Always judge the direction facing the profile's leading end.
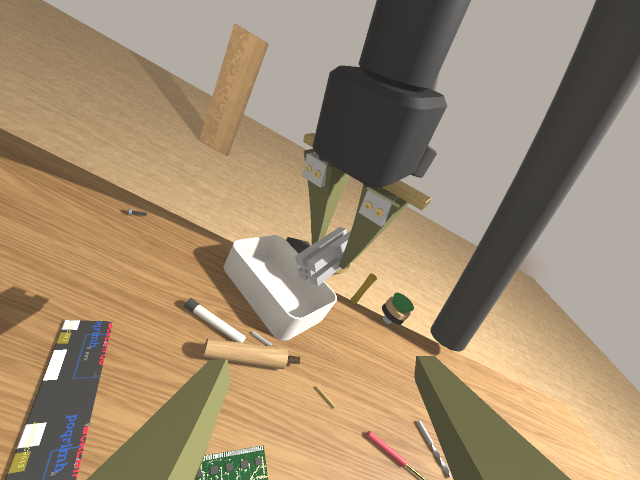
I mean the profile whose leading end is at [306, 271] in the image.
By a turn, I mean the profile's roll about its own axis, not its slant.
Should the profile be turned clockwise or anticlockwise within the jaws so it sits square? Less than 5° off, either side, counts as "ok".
clockwise
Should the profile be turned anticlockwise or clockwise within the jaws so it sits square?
clockwise
